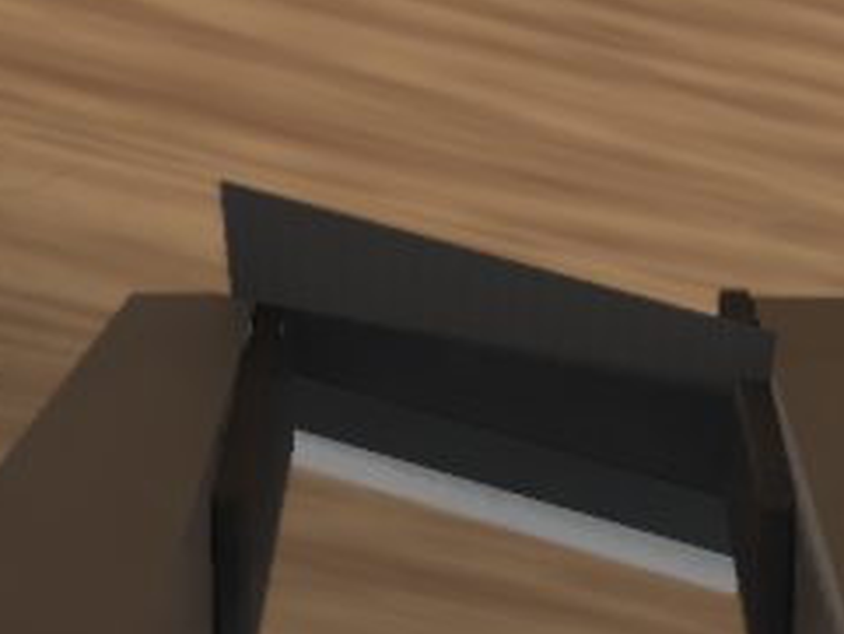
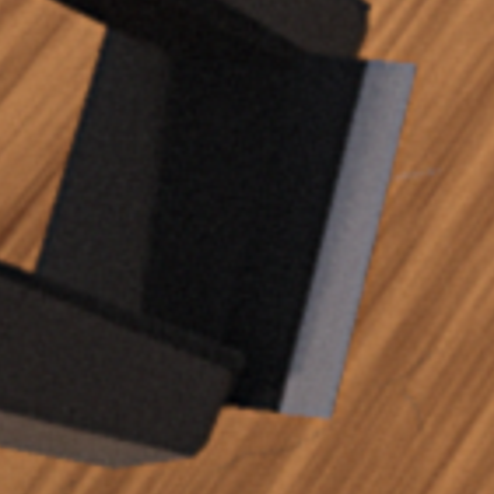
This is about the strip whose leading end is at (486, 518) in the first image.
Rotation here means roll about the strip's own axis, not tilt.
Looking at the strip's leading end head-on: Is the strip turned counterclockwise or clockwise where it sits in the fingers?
Counterclockwise
